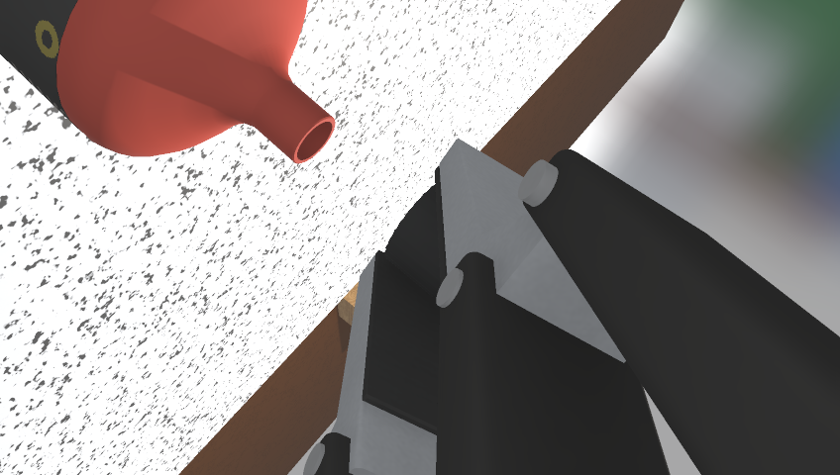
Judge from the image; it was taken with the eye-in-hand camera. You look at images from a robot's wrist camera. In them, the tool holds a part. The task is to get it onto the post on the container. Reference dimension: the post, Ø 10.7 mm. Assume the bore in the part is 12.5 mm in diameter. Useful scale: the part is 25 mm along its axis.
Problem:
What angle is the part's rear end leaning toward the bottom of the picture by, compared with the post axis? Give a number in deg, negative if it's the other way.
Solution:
-2.0
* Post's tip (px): (314,141)
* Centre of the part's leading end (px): (418,217)
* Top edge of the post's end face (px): (334,118)
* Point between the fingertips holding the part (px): (447,234)
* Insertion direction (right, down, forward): [-0.74, -0.65, 0.20]
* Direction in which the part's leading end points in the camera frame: [-0.76, -0.62, 0.22]
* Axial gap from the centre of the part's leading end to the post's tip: 23.6 mm
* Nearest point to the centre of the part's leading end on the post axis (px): (411,226)
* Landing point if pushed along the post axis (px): (321,133)
